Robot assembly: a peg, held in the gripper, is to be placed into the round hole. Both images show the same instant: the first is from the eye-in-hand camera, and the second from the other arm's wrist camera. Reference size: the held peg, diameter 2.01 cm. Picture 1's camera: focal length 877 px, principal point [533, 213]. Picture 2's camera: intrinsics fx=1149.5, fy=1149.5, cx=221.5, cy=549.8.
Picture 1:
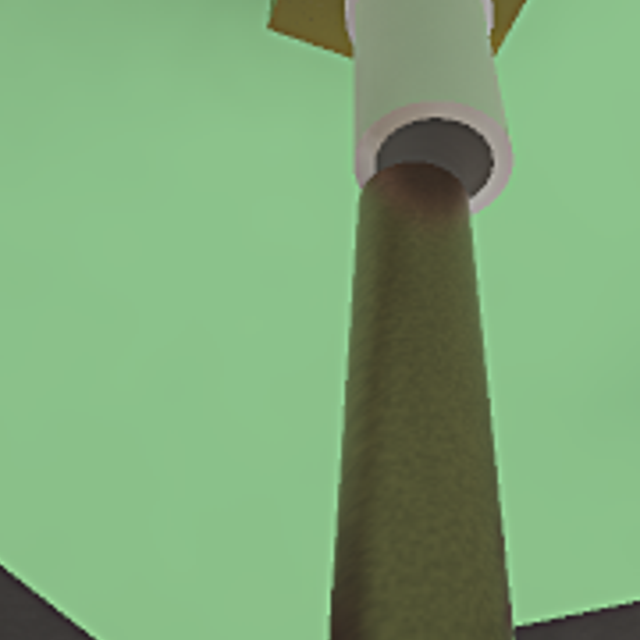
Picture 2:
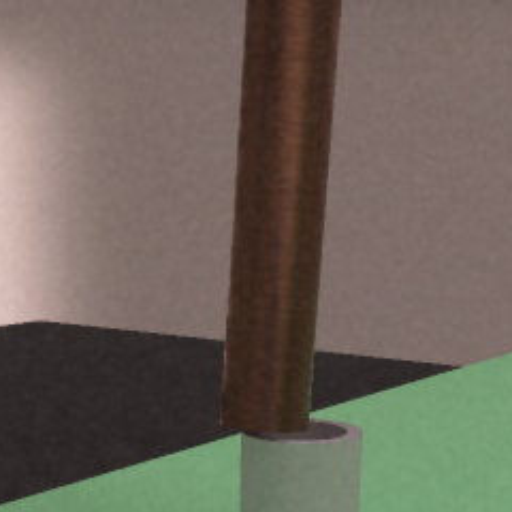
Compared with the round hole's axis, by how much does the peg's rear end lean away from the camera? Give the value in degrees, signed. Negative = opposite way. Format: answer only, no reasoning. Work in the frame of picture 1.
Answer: -6
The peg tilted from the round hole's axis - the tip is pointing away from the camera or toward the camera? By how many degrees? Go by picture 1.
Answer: 6° away
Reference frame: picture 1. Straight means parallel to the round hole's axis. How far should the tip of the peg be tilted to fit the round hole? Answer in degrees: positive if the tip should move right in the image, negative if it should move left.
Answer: -2°
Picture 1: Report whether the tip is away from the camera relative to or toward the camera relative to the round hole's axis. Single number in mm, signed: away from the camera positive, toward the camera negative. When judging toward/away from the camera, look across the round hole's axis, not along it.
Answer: +8.2
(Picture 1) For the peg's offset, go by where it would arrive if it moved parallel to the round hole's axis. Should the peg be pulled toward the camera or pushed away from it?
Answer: pulled
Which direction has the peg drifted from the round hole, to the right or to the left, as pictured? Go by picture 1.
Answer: It has drifted to the left.
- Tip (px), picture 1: [414, 207]
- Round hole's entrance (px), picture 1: [434, 166]
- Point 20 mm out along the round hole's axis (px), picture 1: [442, 245]
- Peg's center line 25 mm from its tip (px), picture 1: [415, 301]
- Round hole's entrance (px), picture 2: [301, 430]
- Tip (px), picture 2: [264, 426]
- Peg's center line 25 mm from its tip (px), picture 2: [272, 314]
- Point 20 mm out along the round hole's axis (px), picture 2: [304, 342]
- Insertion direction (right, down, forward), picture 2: [-0.01, 0.95, 0.31]
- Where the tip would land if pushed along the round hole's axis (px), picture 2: [264, 432]
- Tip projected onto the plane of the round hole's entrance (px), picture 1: [413, 202]
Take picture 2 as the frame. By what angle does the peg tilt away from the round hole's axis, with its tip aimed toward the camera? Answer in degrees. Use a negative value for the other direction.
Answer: +5
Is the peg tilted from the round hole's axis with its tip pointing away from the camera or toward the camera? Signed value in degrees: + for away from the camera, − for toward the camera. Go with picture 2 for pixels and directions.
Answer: -5
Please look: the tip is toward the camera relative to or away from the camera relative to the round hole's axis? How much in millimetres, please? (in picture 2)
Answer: 3.3 mm toward
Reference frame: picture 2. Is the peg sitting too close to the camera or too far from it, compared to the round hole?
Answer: Too close
